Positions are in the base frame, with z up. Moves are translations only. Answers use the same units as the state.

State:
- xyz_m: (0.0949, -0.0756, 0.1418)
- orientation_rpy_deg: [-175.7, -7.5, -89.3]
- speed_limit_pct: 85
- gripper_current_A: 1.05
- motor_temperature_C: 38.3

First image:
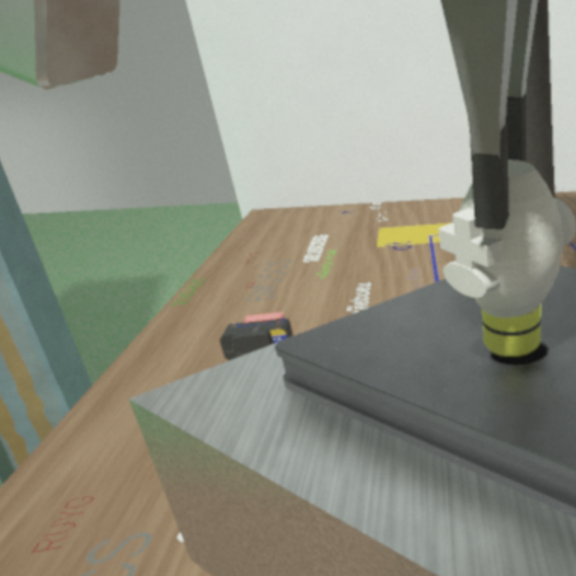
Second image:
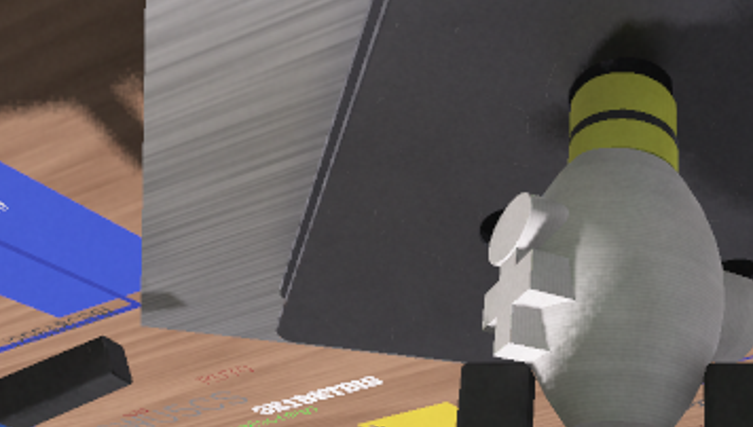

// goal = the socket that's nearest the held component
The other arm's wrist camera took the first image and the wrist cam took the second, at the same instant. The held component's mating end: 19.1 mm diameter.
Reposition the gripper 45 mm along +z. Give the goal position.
(0.0949, -0.0756, 0.1868)

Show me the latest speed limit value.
85%
